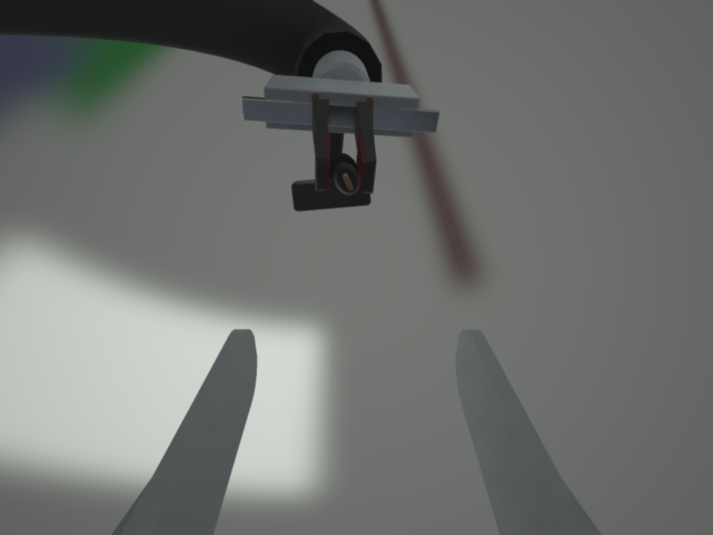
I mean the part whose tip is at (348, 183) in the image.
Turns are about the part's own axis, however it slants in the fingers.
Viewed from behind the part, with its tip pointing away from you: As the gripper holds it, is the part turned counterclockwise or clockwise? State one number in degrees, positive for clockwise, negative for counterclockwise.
28

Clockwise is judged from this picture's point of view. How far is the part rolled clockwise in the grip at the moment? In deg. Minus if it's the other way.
-28
